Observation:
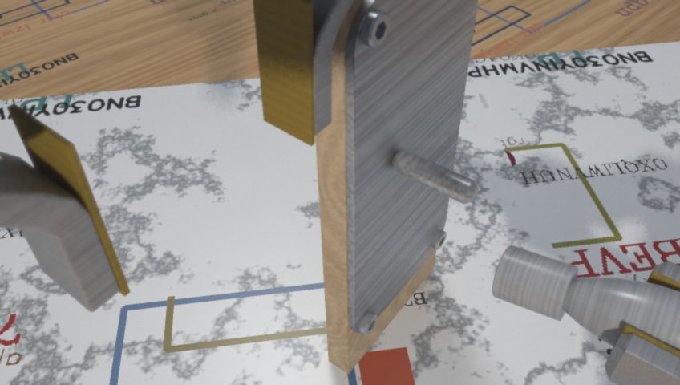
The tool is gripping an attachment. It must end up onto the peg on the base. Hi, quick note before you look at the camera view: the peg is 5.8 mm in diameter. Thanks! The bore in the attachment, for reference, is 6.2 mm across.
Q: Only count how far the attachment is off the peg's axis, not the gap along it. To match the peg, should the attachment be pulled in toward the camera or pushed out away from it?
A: Pulled in

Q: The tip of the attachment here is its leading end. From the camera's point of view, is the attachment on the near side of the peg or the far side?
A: The far side.

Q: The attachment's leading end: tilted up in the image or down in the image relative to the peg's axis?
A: Down

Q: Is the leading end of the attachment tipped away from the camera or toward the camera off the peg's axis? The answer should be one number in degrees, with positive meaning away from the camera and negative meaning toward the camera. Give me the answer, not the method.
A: +1
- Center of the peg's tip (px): (474, 194)
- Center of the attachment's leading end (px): (502, 270)
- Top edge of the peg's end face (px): (477, 188)
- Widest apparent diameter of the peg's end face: 15 px
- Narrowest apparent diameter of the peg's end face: 4 px
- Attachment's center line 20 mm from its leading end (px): (587, 300)
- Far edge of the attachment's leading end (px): (507, 272)
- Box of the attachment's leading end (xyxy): [491, 244, 512, 296]
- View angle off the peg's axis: 75°
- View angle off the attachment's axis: 78°
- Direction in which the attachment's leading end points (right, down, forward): [-0.84, -0.28, 0.46]
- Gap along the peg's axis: 10.0 mm
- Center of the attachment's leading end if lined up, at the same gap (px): (515, 213)
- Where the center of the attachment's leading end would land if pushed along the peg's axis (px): (465, 252)
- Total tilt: 8°
